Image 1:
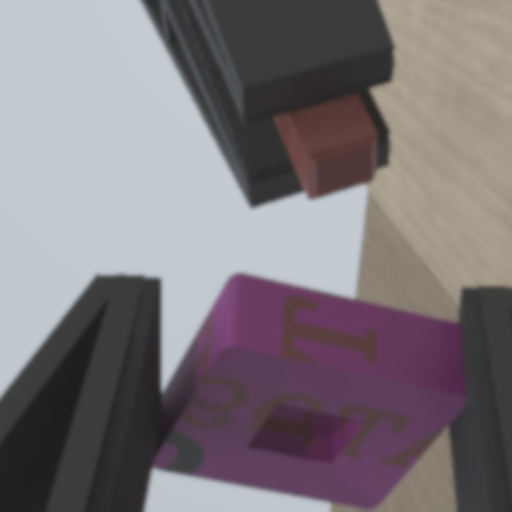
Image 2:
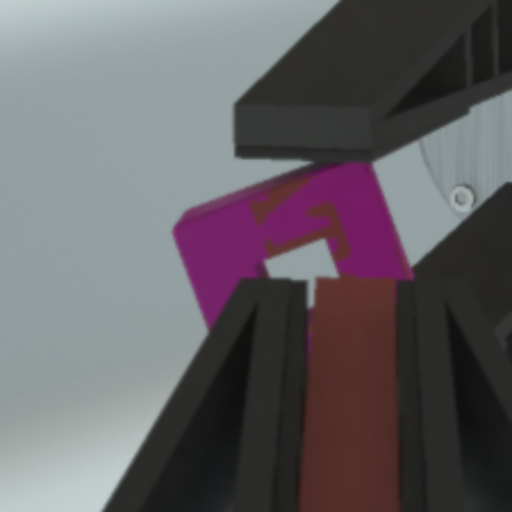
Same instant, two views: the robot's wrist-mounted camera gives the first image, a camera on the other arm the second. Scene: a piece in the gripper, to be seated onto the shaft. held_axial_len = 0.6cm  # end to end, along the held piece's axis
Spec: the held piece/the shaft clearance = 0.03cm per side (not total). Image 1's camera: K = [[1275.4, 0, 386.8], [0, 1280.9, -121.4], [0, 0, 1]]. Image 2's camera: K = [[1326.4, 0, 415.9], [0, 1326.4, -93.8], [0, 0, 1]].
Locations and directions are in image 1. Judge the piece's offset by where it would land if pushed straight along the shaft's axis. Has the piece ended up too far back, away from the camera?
Yes

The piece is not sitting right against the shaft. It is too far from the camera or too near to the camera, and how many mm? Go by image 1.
Too far from the camera, by 3.2 mm.

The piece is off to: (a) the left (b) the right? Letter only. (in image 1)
a

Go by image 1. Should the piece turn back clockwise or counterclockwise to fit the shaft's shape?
counterclockwise

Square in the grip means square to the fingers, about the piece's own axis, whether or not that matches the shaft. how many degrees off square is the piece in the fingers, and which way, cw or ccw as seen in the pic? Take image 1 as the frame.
19° cw

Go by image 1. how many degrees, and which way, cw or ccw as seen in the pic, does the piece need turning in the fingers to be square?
19° ccw

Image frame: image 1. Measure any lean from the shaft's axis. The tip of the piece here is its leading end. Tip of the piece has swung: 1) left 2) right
2

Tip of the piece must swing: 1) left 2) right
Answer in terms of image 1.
1

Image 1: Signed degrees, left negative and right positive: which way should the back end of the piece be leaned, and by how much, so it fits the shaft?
+21°

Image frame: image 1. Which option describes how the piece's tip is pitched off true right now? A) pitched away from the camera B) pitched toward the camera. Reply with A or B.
A
